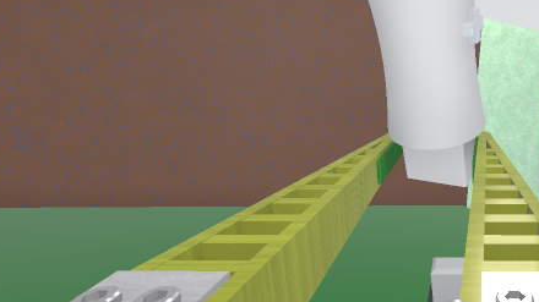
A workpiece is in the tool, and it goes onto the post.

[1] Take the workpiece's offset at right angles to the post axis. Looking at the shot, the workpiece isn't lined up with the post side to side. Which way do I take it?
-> Right
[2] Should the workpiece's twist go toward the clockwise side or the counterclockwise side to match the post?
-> counterclockwise
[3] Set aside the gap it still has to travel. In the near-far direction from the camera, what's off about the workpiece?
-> It's too near the camera.
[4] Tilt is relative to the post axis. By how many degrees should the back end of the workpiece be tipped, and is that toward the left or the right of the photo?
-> 3°, toward the right.
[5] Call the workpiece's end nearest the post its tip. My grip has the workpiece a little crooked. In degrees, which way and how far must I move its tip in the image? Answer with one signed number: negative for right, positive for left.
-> 3°
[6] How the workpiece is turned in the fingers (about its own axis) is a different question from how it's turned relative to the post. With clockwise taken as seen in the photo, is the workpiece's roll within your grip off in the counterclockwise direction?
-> No
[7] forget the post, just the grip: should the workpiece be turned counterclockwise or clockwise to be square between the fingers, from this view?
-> counterclockwise
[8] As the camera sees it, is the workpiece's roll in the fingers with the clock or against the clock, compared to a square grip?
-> with the clock
